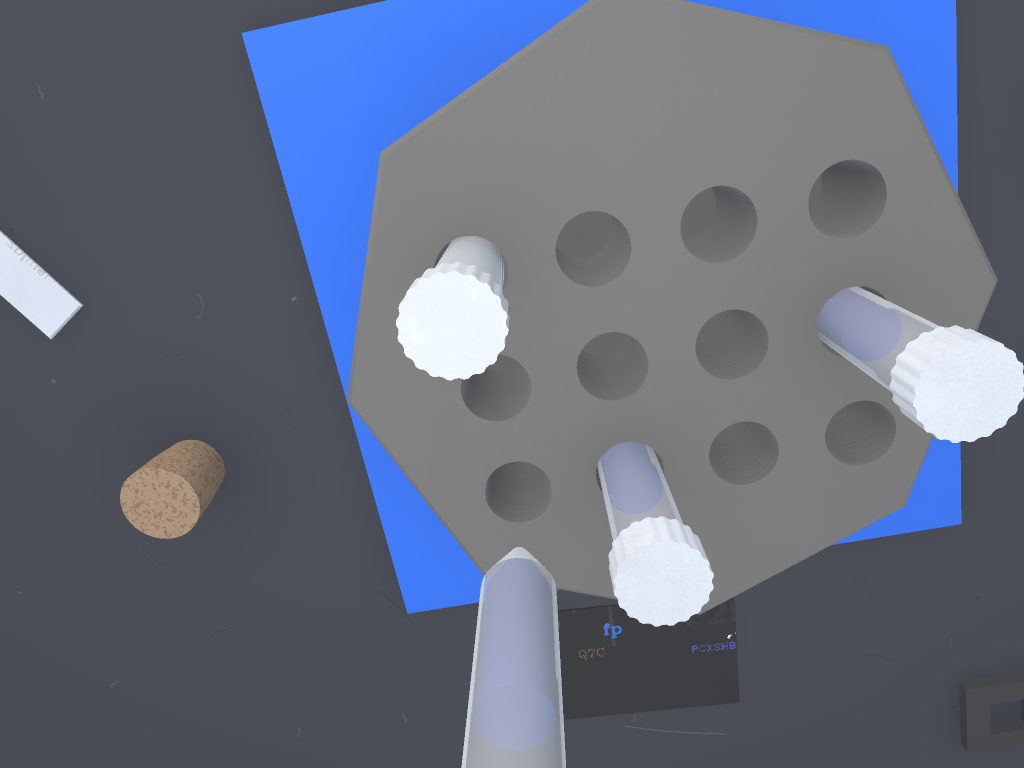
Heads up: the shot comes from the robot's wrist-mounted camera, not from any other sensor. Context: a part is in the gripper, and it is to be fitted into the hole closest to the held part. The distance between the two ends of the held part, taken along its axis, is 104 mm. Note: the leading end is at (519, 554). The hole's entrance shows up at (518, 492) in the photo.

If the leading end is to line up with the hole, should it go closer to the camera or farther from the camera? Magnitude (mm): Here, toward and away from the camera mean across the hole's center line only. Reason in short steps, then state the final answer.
Leading end at (519, 554), hole at (518, 492)
Gap along the axis ≈ 33.4 mm
Pushed straight in, it lands at (520, 495)
Its miss has a component of 2.6 px farther from the camera
Scale that way ≈ 3.02 px/mm
Offset = 2.6 / 3.02 = 0.9 mm
Final answer: 0.9 mm closer
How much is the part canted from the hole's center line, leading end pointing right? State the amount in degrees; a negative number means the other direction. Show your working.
Leading end at (519, 554)
50 mm back along its center line: (515, 690)
If it were straight, that would be at (518, 690)
The difference has a component of 2.1 px left
At about 5.11 px/mm, that's 2.1 / 5.11 = 0.4 mm
Its back end leans asin(0.4 / 50) = 0° that way
Final answer: 0
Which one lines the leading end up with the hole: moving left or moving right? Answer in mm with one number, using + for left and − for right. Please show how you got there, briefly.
Leading end at (519, 554), hole at (518, 492)
Gap along the axis ≈ 33.4 mm
Pushed straight in, it lands at (520, 495)
Its miss has a component of 1.5 px right
Scale that way ≈ 3.35 px/mm
Offset = 1.5 / 3.35 = 0.4 mm
Final answer: 0.4
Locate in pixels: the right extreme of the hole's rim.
(552, 492)
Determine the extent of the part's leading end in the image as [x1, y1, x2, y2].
[510, 547, 528, 562]
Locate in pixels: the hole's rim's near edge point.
(519, 461)
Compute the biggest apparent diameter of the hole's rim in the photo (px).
68
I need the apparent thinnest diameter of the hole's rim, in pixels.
60
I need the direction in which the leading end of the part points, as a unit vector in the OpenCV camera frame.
[0.02, -0.33, 0.95]
